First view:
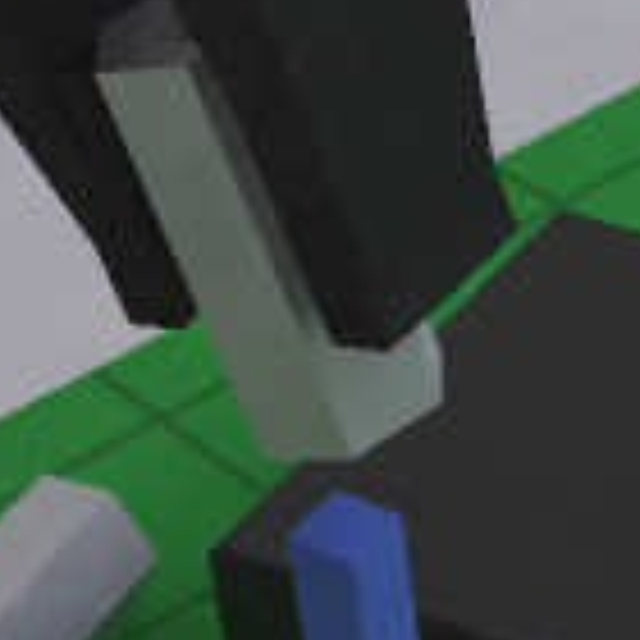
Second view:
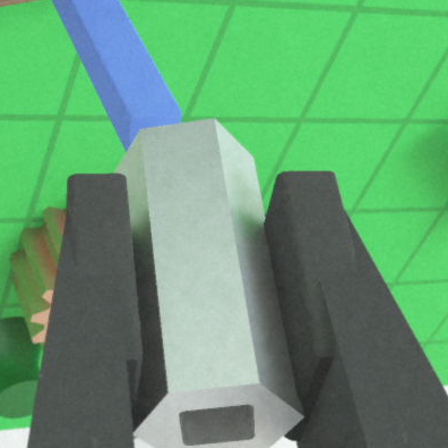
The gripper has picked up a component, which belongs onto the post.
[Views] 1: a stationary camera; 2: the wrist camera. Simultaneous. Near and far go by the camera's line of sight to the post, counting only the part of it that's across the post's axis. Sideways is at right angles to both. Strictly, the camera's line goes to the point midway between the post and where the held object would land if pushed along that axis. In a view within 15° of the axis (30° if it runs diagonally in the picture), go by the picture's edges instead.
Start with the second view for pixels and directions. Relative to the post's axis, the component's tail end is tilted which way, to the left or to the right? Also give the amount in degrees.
15° left
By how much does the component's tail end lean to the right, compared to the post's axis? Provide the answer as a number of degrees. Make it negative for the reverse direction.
-15
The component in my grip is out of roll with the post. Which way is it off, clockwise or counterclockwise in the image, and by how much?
Counterclockwise, by 10°.
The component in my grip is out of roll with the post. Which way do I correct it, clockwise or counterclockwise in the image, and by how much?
Clockwise, by 10°.
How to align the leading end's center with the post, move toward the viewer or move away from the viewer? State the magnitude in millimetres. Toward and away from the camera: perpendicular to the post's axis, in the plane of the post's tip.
3.0 mm away
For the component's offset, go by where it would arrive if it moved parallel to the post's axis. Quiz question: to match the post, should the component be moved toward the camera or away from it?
Away from it
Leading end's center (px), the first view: (354, 407)
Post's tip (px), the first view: (344, 526)
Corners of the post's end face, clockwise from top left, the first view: (284, 536), (337, 489), (404, 516), (351, 563)
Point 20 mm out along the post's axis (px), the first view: (310, 305)
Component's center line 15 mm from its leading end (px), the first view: (281, 235)
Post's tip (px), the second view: (154, 134)
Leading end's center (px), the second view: (181, 164)
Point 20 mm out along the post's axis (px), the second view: (217, 255)
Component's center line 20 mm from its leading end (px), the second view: (201, 311)
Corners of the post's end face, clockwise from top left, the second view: (130, 119), (181, 109), (176, 149), (127, 159)
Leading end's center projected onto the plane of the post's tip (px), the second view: (154, 114)
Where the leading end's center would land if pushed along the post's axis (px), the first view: (368, 502)
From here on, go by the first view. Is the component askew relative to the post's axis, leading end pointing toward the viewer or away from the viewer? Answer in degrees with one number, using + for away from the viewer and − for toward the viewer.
-8
